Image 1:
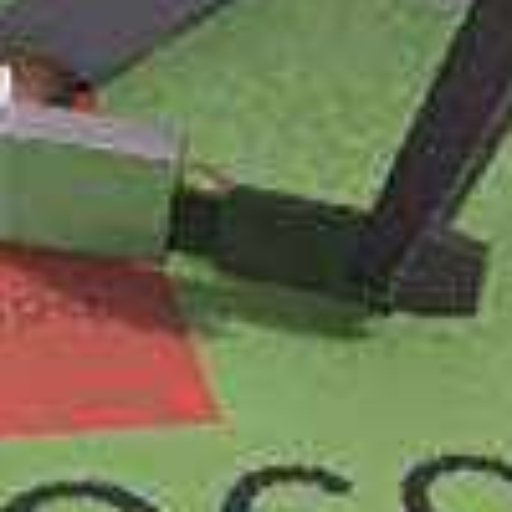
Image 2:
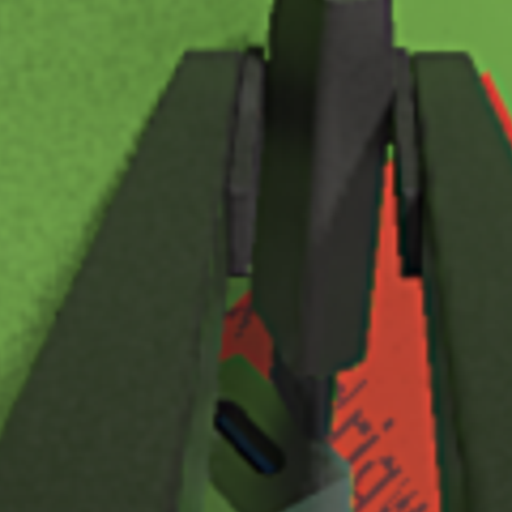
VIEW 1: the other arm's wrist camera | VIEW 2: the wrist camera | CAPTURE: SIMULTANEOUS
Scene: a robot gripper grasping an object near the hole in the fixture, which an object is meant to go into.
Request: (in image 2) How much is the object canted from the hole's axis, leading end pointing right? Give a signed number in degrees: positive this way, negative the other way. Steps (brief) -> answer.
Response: Leading end at (300, 404)
30 mm back along its center line: (329, 68)
If it were straight, that would be at (297, 80)
The difference has a component of 32.5 px right
At about 14.73 px/mm, that's 32.5 / 14.73 = 2.2 mm
Its back end leans asin(2.2 / 30) = 4° that way, so its leading end points left
Answer: -4

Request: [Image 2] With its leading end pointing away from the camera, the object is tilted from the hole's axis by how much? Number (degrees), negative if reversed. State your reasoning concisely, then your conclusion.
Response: If it were straight, the object would be seen about 45° from end-on
It's seen about 48° from end-on
Its back end leans 48 - 45 = 3° away from the camera, so its leading end points toward the camera
Answer: -3

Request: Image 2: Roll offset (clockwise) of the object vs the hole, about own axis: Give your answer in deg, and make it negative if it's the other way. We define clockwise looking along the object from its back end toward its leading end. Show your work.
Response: Across its leading end, its midline runs from (284, 408) to (315, 400)
Matched to the hole, that would run from (286, 410) to (314, 398)
So it's rolled about 12° clockwise
Answer: +12

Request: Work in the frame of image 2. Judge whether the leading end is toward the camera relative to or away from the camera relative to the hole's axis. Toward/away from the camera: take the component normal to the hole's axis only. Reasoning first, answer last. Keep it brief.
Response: Image 2: leading end at (300, 404), hole at (245, 436)
Image 1: leading end at (169, 216), hole at (177, 197)
Let g be the gap along the axis, d the offset away from image 2's camera, and s the offset to the right in image 2
s ≈ 4.1 mm
In image 2 it looks 2.2 mm out along the axis: 0.7 g + 0.71 d - 0.01 s = 2.2
In image 1 it looks -0.5 mm out along the axis: 0.98 g - 0.02 d - 0.18 s = -0.5
Solving: g = 0.3 mm, d = 2.9 mm
Answer: away

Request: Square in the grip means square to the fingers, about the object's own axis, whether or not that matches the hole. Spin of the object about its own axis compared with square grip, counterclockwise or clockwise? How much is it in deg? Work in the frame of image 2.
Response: counterclockwise, 24 deg

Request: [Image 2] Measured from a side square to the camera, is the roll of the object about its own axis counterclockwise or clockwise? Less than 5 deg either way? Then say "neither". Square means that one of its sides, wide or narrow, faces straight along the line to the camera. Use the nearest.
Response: counterclockwise

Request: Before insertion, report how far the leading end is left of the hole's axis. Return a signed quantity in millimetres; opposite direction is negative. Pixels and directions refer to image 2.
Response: -4.1

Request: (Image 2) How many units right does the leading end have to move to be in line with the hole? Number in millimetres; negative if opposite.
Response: -4.1

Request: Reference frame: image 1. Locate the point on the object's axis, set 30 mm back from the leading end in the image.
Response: (415, 267)

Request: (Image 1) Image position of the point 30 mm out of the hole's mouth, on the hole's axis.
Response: (421, 237)

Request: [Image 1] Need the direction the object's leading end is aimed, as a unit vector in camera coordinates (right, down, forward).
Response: [-0.94, -0.22, 0.26]

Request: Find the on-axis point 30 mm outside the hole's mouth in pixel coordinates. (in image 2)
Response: (237, 110)

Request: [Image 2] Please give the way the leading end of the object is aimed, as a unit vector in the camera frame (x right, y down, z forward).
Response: [-0.06, 0.88, 0.46]

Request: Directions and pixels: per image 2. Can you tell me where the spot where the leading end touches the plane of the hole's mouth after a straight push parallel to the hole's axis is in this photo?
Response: (300, 407)

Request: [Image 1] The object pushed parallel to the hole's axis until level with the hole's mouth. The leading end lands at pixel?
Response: (167, 215)

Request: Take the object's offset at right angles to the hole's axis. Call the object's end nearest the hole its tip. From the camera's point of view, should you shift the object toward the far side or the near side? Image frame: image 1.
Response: The far side

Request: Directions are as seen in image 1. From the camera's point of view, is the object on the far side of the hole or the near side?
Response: The near side
